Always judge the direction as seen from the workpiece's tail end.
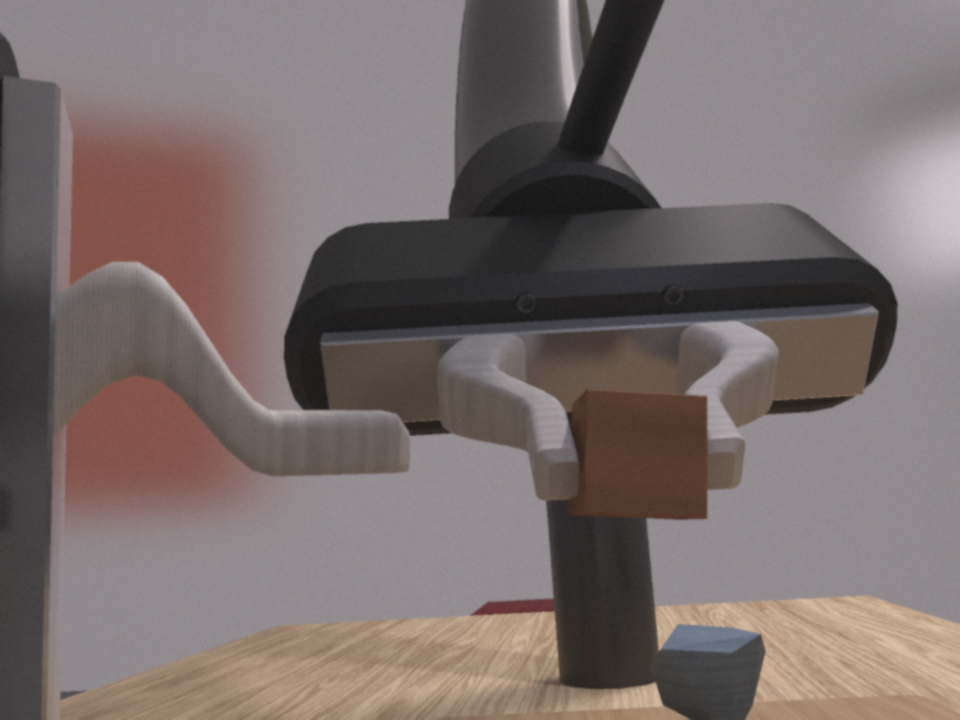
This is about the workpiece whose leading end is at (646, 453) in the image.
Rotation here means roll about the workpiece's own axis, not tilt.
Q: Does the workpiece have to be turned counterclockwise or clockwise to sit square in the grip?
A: Clockwise
